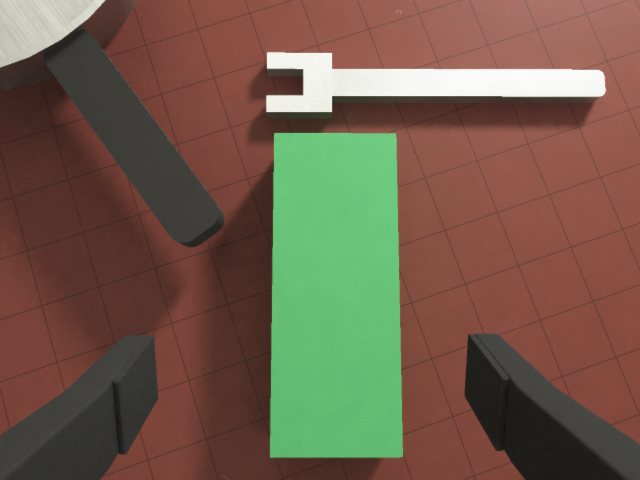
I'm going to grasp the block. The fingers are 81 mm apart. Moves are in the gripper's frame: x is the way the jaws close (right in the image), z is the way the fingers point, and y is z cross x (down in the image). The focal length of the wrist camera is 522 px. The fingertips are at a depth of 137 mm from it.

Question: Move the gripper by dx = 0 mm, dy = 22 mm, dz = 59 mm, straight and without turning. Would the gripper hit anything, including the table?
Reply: No

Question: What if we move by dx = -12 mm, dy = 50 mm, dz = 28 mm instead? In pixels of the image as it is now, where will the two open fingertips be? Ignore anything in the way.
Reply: [154, 468] and [396, 466]

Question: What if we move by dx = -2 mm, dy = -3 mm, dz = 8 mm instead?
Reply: [156, 344] and [448, 342]
